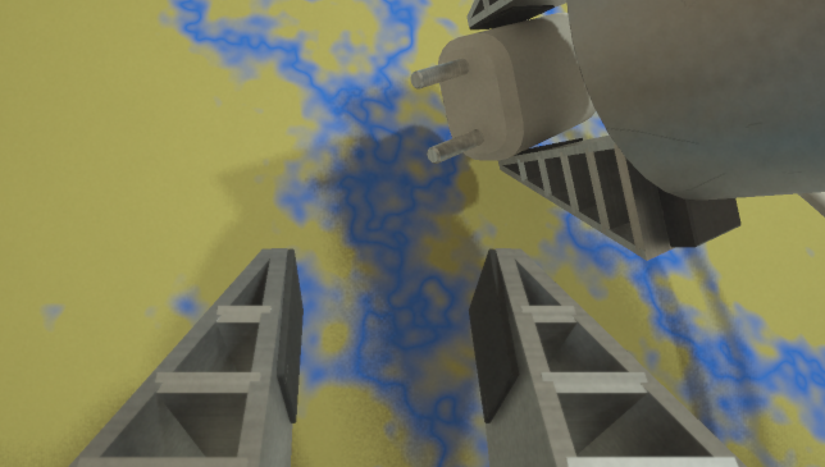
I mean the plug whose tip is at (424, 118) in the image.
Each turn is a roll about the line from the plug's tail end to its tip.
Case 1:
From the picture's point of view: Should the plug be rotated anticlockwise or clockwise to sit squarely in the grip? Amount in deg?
Anticlockwise, 8 degrees
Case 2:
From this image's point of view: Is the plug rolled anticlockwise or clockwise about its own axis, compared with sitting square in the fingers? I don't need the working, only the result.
Clockwise
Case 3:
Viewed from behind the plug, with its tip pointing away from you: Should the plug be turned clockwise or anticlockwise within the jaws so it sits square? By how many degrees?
Clockwise, 8 degrees
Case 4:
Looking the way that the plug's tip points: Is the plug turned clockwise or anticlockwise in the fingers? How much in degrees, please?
Anticlockwise, 8 degrees
